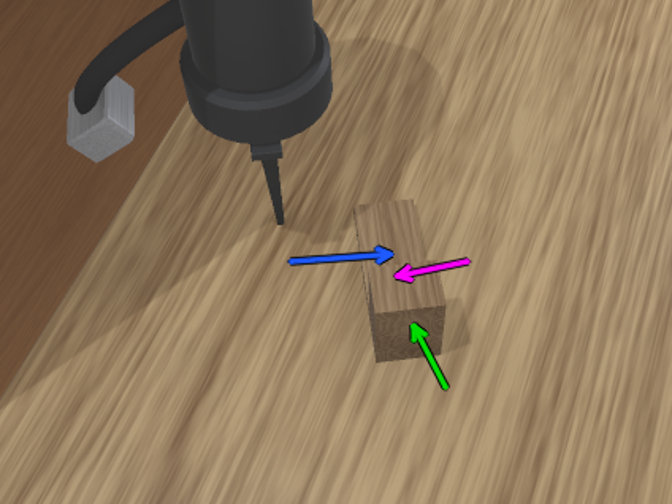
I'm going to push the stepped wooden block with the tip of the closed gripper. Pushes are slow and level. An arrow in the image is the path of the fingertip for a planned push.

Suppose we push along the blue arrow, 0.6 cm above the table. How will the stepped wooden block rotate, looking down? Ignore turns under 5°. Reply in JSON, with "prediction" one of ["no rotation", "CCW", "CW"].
{"prediction": "CW"}
